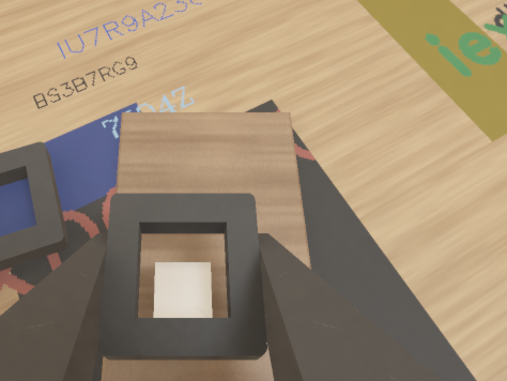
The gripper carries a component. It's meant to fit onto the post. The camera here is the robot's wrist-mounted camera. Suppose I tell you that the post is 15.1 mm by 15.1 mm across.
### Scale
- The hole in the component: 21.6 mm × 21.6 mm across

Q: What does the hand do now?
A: It's lined up and straight, so slide it straight on.
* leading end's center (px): [182, 277]
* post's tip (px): [182, 291]
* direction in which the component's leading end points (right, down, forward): [0.00, 0.56, 0.83]
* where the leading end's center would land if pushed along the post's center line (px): [182, 285]
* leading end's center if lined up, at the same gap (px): [182, 283]
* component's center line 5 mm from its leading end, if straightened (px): [182, 272]
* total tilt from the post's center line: 0 degrees
